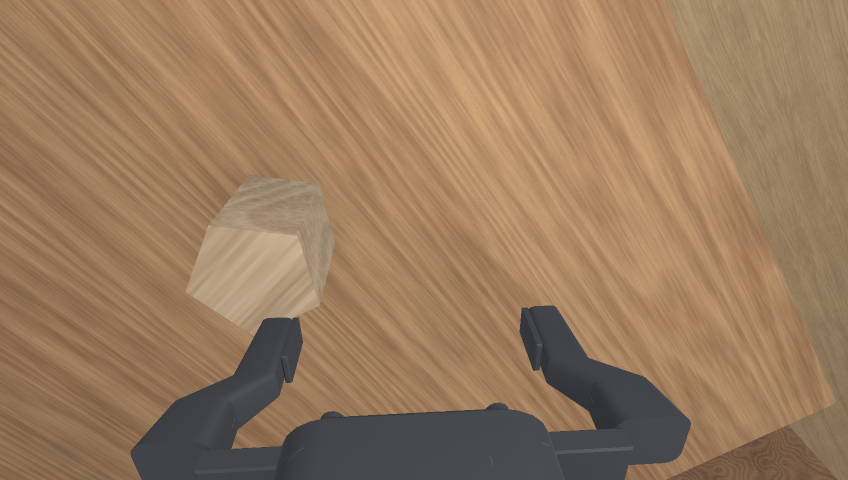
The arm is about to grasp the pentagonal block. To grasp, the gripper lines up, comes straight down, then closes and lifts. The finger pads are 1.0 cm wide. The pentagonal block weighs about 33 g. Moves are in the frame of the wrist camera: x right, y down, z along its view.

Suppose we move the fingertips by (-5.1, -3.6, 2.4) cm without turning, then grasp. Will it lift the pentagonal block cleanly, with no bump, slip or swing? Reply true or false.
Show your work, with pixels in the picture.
Open fingertips: (179, 221) and (370, 213)
Their height above the table: 1.3 cm
Way in: clear.
The fingers overlap it by 3.1 cm from their tips.
Width at the pads: 3.6 cm
Once gripped, the pads press on it about 20° from head-on.
Weight: about 33 g
Center of mass: (270, 247), 0.8 cm horizontally from the middle of where it's gripped
The pads can hold that.
Answer: true
